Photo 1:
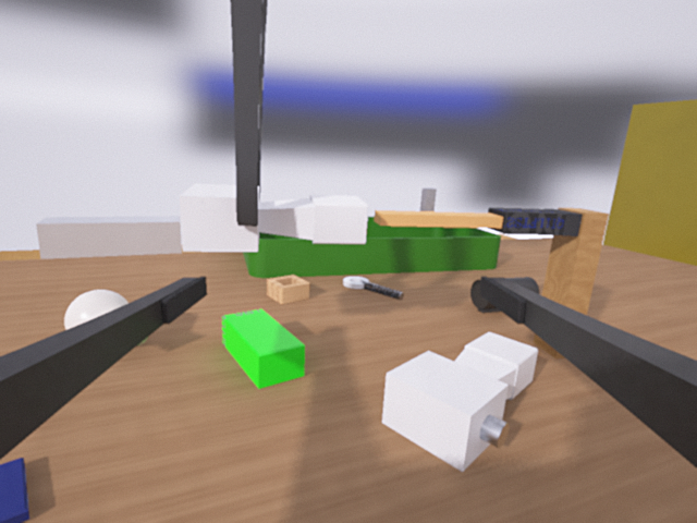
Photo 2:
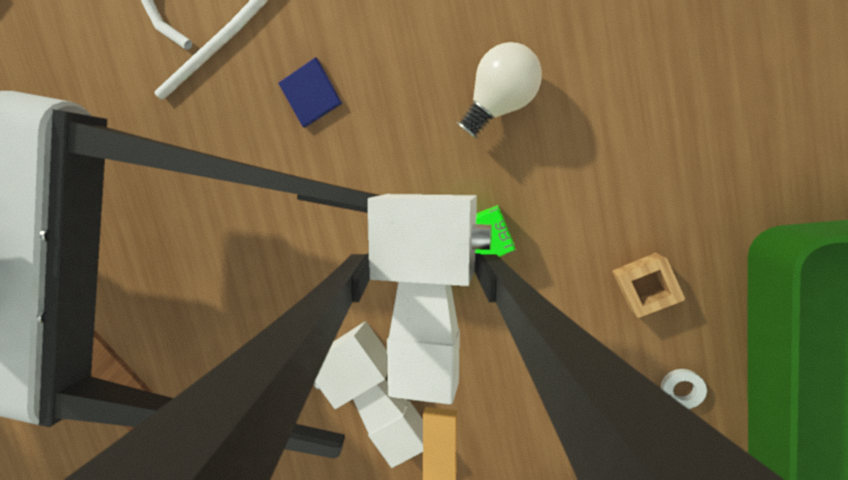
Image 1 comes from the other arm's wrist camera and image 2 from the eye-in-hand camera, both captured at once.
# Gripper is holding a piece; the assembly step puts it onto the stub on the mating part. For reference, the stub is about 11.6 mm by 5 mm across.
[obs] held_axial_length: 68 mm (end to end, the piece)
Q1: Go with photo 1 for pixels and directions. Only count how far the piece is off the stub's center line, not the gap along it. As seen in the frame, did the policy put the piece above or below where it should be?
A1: Below

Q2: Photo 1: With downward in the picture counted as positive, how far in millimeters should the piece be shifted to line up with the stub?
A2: -0.8 mm

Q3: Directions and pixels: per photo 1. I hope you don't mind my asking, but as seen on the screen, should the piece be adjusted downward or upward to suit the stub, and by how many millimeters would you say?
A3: Upward, 0.8 mm

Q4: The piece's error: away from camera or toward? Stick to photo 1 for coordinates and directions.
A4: Toward the camera.

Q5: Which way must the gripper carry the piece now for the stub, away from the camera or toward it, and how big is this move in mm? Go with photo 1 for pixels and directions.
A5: Away from the camera, 5.6 mm.

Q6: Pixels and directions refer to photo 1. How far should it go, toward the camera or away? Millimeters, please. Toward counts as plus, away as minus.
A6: -5.6 mm
